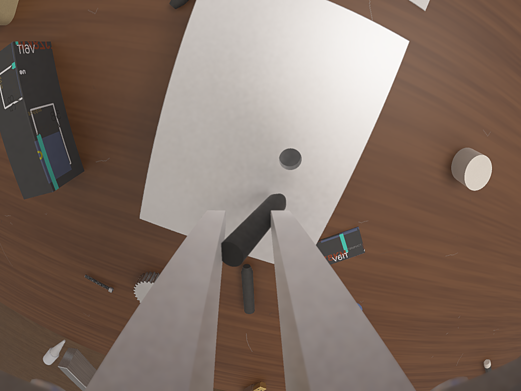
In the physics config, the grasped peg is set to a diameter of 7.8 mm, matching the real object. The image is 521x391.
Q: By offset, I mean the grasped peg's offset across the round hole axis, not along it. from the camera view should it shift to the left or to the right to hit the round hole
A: to the right
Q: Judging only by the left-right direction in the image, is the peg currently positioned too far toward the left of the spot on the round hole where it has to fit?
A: Yes
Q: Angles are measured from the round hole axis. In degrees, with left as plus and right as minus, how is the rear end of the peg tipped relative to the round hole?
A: +19°
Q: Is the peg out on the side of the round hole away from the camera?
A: Yes
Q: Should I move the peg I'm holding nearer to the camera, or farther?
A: I should move it nearer.
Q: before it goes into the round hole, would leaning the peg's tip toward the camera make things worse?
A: no
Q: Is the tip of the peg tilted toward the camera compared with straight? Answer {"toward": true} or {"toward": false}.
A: {"toward": false}
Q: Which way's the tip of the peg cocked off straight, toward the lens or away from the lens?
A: Away
